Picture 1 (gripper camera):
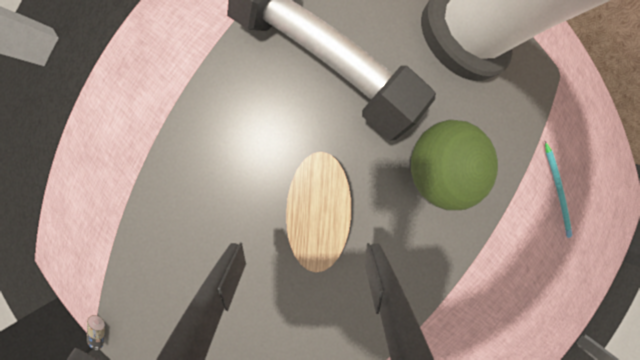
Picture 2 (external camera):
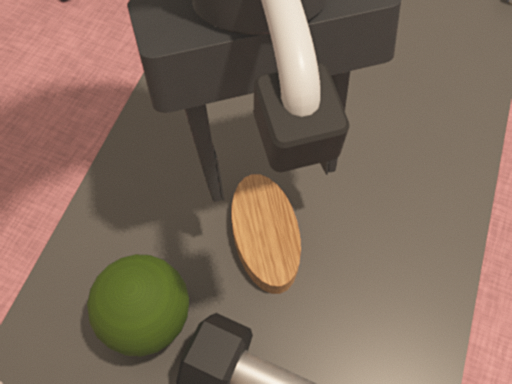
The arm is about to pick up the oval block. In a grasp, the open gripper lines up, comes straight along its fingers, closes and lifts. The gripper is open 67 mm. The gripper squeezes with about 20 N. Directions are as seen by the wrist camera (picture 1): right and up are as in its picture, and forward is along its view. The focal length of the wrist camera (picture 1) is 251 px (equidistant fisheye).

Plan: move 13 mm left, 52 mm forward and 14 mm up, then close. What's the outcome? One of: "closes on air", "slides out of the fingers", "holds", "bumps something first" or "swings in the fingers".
bumps something first
